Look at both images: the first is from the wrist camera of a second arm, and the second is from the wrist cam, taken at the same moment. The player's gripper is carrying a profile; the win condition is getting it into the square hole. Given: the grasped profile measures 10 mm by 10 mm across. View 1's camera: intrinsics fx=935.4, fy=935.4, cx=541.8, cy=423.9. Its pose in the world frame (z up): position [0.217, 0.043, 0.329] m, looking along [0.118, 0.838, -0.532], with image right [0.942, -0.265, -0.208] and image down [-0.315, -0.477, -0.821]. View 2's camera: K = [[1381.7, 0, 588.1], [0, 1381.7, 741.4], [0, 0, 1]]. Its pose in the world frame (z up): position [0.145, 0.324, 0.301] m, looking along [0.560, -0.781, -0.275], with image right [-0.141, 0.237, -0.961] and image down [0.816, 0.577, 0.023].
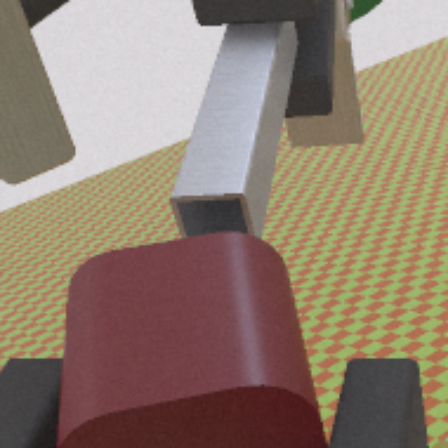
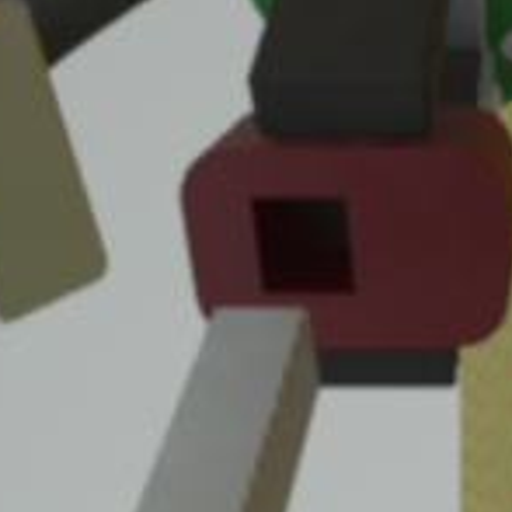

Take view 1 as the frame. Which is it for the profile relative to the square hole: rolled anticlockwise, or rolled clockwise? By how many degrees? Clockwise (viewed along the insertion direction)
0°
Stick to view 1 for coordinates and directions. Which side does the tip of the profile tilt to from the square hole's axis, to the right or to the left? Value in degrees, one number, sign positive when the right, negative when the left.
-11
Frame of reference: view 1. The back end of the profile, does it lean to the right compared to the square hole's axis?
yes
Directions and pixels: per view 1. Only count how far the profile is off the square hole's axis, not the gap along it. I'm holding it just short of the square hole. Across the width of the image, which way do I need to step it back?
To the left.
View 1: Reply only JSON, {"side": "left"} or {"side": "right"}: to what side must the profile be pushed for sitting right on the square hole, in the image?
{"side": "left"}
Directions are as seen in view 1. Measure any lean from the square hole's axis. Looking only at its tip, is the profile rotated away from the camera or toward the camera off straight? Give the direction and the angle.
Away from the camera, 2°
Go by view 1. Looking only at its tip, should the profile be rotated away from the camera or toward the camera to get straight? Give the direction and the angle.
Toward the camera, 2°
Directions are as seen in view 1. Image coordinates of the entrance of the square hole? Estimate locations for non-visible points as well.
[193, 343]
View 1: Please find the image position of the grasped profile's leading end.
[215, 226]
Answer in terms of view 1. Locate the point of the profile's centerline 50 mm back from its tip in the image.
[255, 71]
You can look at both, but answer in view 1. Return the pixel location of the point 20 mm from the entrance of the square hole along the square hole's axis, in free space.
[185, 252]
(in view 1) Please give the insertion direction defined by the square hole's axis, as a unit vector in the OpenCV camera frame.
[0.31, 0.66, -0.68]
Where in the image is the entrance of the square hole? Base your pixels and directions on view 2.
[303, 246]
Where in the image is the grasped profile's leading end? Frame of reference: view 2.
[268, 350]
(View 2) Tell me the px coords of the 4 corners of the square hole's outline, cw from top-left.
[249, 196], [346, 196], [355, 293], [262, 294]
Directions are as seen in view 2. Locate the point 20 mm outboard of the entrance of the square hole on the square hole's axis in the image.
[271, 295]
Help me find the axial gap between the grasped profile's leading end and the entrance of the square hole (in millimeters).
25.4 mm
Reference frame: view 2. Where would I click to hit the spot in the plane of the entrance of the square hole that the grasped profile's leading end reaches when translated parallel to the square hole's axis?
[309, 281]
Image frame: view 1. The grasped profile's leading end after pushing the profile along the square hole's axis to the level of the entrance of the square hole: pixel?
[230, 337]
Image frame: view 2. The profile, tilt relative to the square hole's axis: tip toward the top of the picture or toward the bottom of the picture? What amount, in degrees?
up, 12°
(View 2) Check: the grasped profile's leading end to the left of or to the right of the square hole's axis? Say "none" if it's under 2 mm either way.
none
